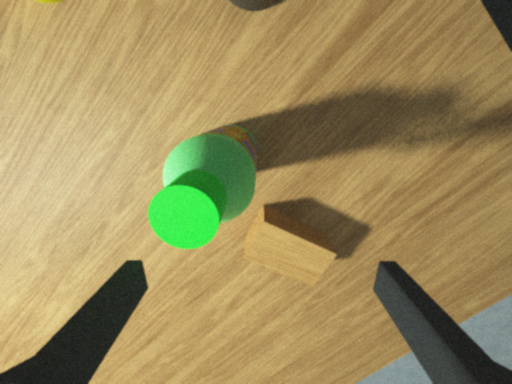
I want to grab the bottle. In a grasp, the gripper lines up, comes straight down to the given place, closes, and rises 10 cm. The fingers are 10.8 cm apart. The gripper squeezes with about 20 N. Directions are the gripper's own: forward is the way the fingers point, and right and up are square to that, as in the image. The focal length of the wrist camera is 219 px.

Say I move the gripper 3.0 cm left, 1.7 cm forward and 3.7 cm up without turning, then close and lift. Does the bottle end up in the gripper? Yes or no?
Yes
